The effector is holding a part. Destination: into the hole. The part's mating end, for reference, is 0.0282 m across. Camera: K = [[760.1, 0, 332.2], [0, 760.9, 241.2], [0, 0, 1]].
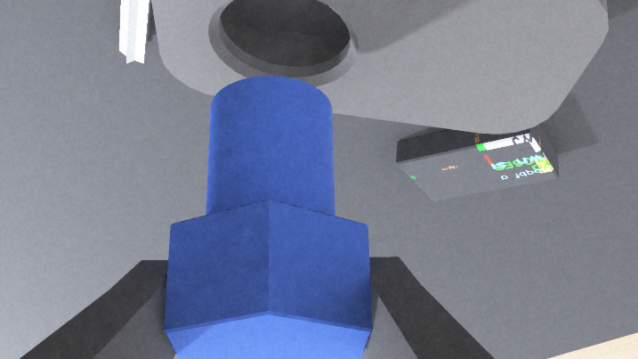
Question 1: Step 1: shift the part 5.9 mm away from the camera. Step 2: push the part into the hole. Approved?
No. That move goes the wrong way. Tilt the part's tail end 6.6° left, pivoting on its tip. Shift the part 5.9 mm toward the camera. Then push it straight in.
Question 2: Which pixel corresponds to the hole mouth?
(283, 43)
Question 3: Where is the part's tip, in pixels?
(271, 112)
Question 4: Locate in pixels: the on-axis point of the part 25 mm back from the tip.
(271, 209)
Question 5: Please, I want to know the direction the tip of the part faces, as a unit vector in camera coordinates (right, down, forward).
[-0.03, -0.92, 0.39]
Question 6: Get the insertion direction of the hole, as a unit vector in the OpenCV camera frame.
[0.09, -0.91, 0.41]
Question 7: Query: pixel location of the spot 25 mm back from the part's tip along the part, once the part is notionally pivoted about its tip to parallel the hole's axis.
(257, 208)
